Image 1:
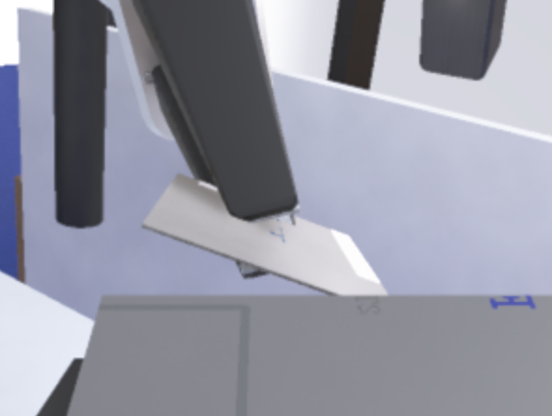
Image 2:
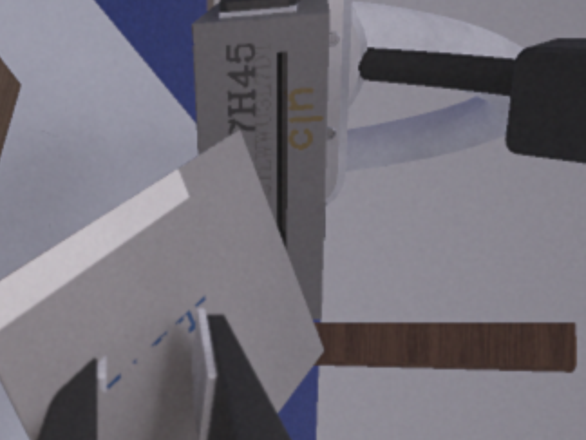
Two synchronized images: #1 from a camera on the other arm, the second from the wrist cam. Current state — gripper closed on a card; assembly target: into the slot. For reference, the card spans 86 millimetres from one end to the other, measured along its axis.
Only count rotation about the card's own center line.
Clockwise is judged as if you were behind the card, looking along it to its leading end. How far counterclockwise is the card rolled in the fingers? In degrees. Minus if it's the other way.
29
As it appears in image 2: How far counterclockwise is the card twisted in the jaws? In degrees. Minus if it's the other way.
29
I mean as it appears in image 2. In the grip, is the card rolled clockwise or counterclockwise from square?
counterclockwise
